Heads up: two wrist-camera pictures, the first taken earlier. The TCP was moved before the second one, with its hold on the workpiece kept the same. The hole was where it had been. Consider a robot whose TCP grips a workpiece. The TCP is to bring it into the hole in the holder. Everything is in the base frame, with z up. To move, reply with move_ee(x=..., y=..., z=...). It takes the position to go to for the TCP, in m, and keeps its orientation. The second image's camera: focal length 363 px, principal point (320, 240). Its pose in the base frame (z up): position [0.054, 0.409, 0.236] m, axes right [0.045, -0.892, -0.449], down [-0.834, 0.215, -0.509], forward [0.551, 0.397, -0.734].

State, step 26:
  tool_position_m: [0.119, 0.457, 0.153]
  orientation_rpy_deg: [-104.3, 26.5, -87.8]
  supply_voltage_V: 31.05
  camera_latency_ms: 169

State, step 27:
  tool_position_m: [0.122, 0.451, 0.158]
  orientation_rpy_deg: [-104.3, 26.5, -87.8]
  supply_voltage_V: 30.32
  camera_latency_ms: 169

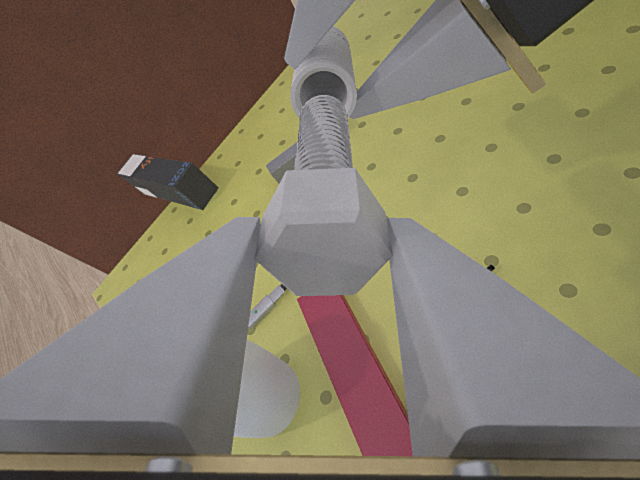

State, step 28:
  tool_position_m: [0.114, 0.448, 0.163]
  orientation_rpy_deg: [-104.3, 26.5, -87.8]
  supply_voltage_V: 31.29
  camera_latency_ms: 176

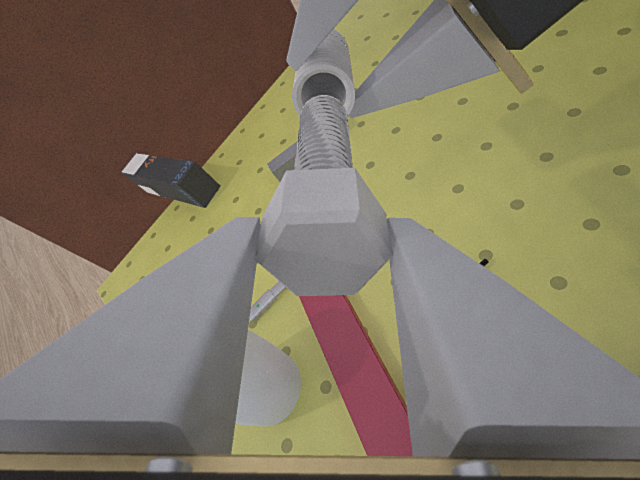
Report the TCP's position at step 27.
[0.122, 0.451, 0.158]
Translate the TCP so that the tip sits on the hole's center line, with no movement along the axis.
move_ee(x=0.114, y=0.448, z=0.163)
